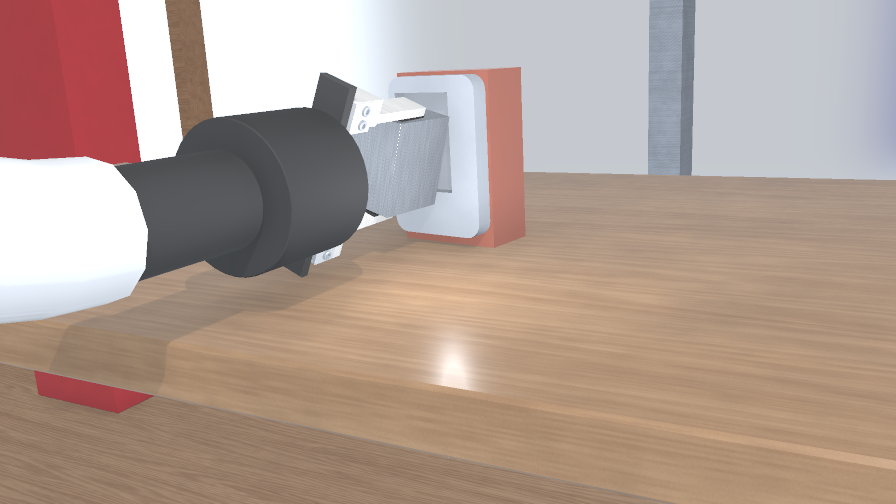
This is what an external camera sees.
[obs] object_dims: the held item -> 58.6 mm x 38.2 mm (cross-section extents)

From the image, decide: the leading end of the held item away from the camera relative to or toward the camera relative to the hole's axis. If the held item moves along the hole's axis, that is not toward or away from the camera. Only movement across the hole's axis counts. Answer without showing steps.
away
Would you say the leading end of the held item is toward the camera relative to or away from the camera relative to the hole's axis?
away
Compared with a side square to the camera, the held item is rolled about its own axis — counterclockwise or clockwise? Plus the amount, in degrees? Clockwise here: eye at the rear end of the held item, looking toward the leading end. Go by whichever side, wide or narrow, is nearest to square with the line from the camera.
25.4° clockwise
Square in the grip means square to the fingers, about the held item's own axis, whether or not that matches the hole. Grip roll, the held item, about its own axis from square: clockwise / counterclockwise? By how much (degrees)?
8.0° counterclockwise
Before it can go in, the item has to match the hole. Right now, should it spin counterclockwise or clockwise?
counterclockwise
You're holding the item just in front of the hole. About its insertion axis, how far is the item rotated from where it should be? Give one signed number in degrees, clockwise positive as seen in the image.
+15.2°
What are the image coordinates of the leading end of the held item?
(418, 152)
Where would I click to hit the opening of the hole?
(423, 142)
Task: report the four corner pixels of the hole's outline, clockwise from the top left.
(394, 93), (447, 92), (452, 193), (400, 189)
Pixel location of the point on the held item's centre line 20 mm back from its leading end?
(399, 156)
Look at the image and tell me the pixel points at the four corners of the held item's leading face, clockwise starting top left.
(402, 101), (449, 116), (434, 204), (390, 186)
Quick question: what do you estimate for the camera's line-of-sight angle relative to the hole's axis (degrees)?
39.7
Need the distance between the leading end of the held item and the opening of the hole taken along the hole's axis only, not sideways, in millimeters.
2.4
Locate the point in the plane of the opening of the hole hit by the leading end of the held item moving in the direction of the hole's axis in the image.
(421, 152)
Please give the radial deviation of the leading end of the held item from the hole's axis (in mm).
6.8
